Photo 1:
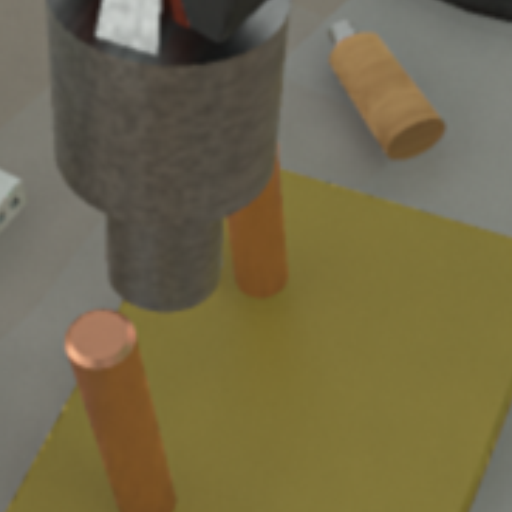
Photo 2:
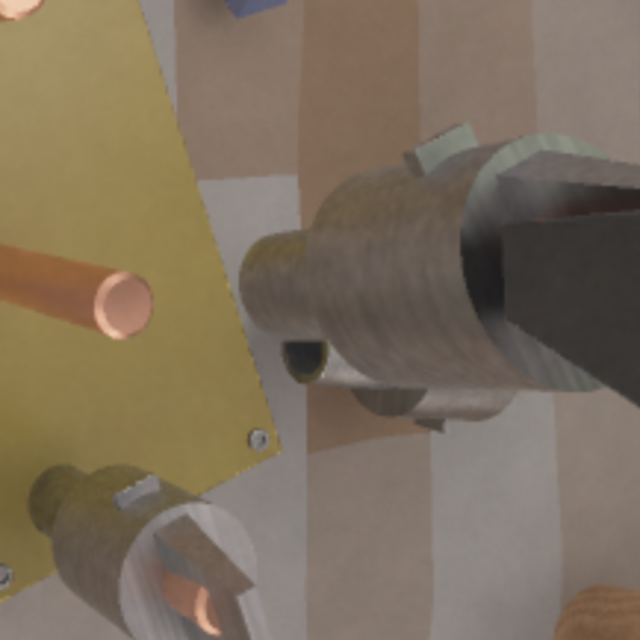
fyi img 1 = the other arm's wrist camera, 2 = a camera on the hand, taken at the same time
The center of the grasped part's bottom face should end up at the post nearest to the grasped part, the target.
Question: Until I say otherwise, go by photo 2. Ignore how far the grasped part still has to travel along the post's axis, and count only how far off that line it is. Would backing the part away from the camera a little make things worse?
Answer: Yes

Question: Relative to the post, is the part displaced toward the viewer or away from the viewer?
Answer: Away from the viewer

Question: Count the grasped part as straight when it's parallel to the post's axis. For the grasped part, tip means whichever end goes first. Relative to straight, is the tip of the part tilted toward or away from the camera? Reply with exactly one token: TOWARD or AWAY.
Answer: AWAY

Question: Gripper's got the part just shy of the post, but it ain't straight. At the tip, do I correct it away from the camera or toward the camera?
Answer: Toward
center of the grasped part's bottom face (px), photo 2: [283, 286]
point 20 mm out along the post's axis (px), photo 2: [212, 329]
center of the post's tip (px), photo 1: [99, 334]
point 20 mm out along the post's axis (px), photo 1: [74, 247]

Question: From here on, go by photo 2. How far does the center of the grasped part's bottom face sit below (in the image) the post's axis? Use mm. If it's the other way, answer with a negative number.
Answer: -7.4

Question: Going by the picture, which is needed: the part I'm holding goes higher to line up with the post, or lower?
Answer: lower
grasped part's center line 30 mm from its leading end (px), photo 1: [167, 79]
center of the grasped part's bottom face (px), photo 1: [164, 272]
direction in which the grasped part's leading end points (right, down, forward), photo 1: [-0.10, 0.62, 0.78]

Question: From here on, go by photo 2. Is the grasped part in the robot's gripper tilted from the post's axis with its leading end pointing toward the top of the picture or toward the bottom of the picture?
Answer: down
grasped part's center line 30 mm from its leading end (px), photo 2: [468, 269]
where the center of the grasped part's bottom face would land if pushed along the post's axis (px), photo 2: [194, 269]
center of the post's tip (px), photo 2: [127, 306]
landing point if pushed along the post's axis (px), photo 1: [181, 356]

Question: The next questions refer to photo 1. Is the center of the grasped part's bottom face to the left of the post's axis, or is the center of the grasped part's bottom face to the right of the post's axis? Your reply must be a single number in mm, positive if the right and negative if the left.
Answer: 10.1

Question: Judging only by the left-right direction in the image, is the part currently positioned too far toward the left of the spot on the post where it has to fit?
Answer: No

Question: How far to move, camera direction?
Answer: 6.6 mm away from the camera.

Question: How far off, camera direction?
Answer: 6.6 mm too close to the camera.
